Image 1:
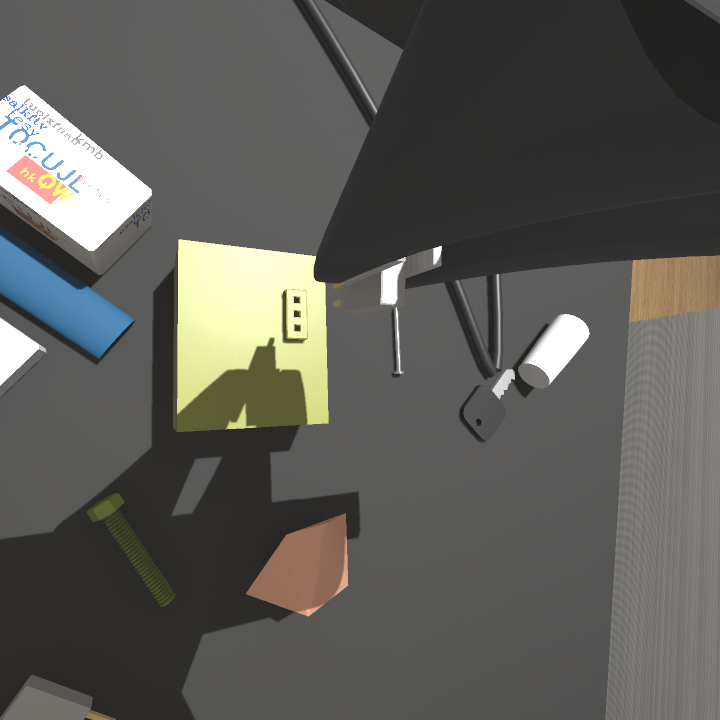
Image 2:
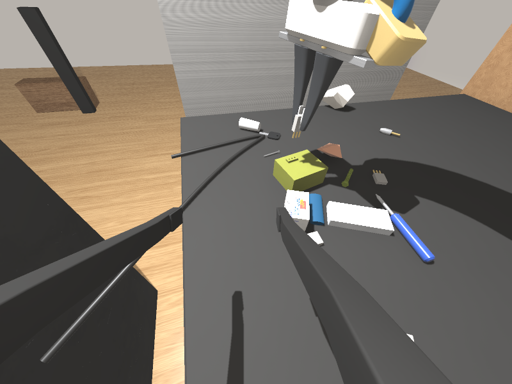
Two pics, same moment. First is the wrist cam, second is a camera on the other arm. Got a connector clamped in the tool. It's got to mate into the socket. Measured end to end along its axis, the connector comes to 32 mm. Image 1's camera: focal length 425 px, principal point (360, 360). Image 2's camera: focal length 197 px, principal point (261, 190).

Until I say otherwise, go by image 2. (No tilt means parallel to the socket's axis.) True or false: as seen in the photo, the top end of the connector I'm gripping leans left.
False
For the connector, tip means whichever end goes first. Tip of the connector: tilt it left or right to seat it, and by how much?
Right by 4°
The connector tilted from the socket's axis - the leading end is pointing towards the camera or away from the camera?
Towards
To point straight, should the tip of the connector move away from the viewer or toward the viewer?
away
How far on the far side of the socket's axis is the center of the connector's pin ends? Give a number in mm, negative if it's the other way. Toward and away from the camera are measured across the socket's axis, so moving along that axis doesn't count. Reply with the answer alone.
-1
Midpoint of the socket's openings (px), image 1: (297, 313)
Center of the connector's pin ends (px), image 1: (335, 286)
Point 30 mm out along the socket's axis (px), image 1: (328, 294)
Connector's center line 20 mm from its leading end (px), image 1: (369, 275)
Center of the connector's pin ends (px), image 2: (295, 137)
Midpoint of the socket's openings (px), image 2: (292, 158)
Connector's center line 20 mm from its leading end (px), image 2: (299, 123)
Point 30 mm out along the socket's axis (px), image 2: (295, 141)
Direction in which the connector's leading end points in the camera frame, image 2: [-0.14, 0.73, 0.67]
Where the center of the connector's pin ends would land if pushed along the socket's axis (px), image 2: (291, 158)
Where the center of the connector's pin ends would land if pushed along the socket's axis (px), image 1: (297, 311)
